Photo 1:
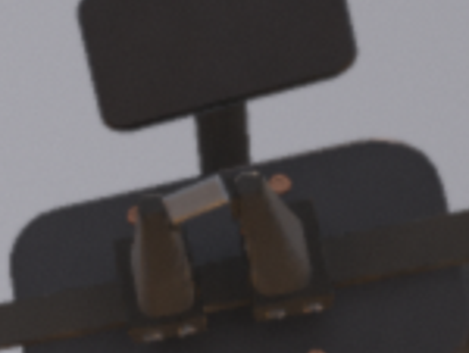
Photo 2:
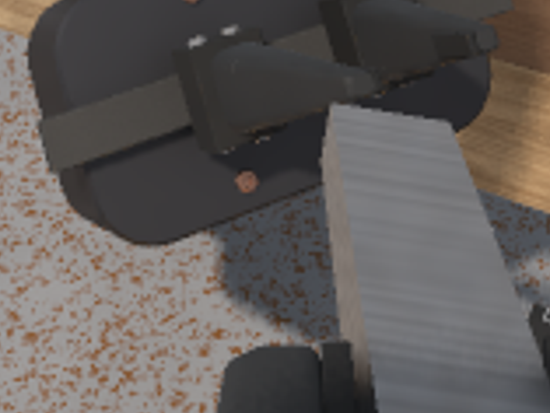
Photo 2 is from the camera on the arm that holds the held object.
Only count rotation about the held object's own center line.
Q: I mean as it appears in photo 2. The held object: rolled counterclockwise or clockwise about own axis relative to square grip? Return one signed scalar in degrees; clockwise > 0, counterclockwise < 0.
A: +11
